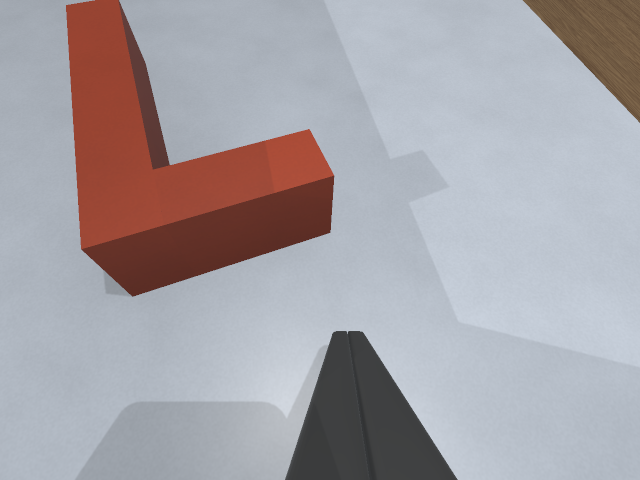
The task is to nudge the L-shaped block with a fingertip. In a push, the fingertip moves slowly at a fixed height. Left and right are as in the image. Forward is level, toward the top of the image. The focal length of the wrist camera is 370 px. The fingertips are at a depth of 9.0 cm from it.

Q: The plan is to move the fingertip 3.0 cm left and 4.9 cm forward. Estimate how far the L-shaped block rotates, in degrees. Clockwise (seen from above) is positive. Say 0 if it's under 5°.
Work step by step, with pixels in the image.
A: The push goes from (347, 343) to (246, 185).
In the image, it goes mostly up.
The center of mass is at (156, 145). Projected to the push's height, it's at (160, 154).
The push's line passes right of the center of mass.
Pushing up, right of the center of mass, turns it counterclockwise.
Answer: -8

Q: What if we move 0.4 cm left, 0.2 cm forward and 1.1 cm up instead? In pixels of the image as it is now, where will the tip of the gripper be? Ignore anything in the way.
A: (332, 320)
